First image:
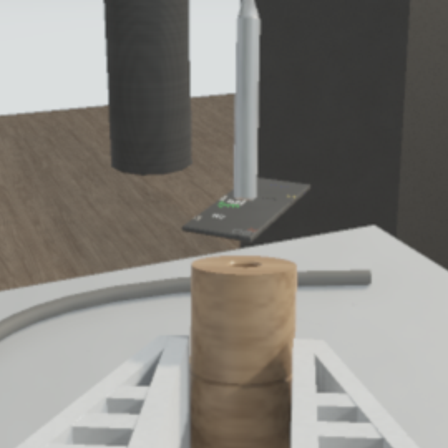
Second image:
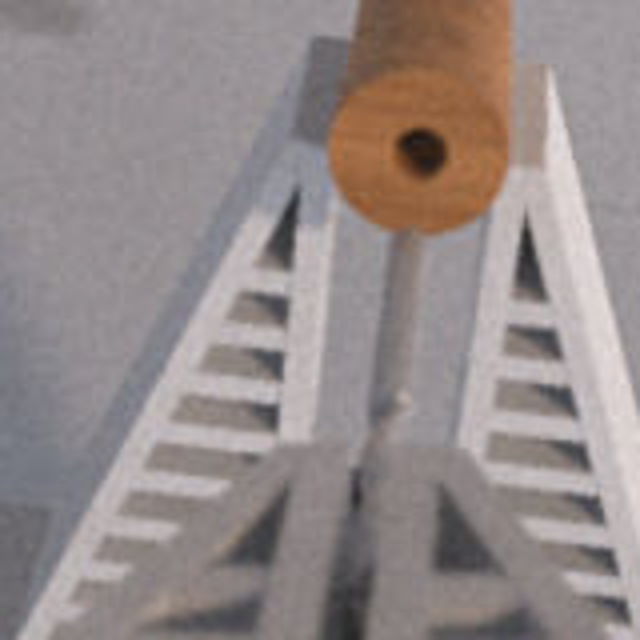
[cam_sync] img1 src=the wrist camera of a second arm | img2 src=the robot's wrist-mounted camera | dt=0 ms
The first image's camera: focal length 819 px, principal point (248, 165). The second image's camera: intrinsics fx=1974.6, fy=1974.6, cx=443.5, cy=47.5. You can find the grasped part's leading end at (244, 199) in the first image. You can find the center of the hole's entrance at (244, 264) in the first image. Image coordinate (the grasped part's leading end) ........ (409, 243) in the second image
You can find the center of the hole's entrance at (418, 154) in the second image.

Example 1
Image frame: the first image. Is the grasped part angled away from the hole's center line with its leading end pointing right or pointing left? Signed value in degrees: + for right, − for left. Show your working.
Leading end at (244, 199)
20 mm back along its center line: (247, 50)
If it were straight, that would be at (247, 50)
The difference has a component of 0.0 px left
At about 7.48 px/mm, that's 0.0 / 7.48 = 0.0 mm
Its back end leans asin(0.0 / 20) = 0° that way
=> 0
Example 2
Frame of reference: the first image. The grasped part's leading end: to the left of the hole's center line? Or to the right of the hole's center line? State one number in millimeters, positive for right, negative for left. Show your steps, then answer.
Leading end at (244, 199), hole at (244, 264)
Gap along the axis ≈ 9.5 mm
Pushed straight in, it lands at (243, 268)
Its miss has a component of 0.4 px left
Scale that way ≈ 7.26 px/mm
Offset = 0.4 / 7.26 = 0.1 mm
=> -0.1
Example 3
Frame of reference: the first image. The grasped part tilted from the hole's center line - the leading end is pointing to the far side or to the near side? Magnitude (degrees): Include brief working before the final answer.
If it were straight, the grasped part would be seen about 84° from end-on
It's seen about 84° from end-on
Its back end leans 84 - 84 = 0°
=> 0 deg
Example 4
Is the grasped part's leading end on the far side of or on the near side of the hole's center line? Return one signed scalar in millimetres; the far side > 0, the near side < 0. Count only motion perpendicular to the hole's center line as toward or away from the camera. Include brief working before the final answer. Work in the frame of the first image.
The first image: leading end at (244, 199), hole at (244, 264)
The second image: leading end at (409, 243), hole at (418, 154)
Let g be the gap along the axis, d the offset away from the first image's camera, and s the offset to the right in the first image
s ≈ -0.1 mm
In the first image it looks 8.7 mm out along the axis: 0.98 g + 0.18 d = 8.7
In the second image it looks 6.8 mm out along the axis: 0.42 g - 0.91 d - 0.05 s = 6.8
Solving: g = 9.4 mm, d = -3.1 mm
=> -3.1
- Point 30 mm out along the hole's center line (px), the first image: (247, 48)
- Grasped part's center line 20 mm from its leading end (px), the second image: (393, 378)
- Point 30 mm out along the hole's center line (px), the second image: (396, 340)
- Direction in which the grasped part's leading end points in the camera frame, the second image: [0.04, -0.36, 0.93]
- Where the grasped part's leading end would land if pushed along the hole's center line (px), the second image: (415, 190)
